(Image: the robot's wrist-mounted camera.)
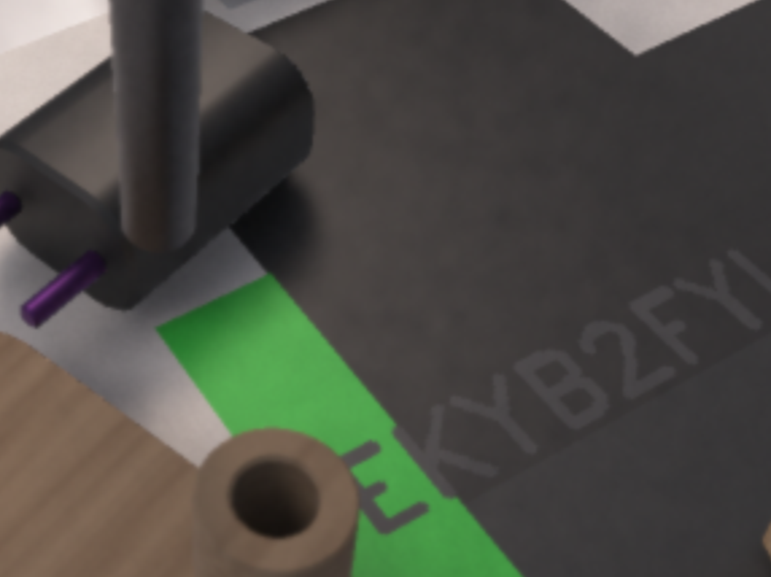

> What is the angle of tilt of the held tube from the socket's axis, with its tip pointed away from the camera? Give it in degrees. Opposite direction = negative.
13

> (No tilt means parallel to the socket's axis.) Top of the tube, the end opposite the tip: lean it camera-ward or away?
Away

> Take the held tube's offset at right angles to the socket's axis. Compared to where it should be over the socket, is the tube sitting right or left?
left

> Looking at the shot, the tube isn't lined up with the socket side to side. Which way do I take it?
Right

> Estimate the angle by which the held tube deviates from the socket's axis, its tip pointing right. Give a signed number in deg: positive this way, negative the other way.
-2

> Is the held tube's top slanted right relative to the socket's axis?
yes

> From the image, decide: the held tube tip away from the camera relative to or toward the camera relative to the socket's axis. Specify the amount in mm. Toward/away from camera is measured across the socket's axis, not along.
32.1 mm away

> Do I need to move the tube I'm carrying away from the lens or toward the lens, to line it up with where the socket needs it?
I need to move it toward the lens.
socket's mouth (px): [275, 496]
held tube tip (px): [158, 219]
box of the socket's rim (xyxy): [231, 458, 320, 536]
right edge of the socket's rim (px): [320, 497]
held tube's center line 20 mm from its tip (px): [157, 128]
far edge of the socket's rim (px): [274, 458]
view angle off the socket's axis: 31 degrees
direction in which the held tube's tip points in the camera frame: [0.04, 0.53, 0.85]
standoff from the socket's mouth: 6.7 mm
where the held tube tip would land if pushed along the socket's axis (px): [160, 257]
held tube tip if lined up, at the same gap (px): [277, 460]
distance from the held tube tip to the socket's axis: 34.5 mm
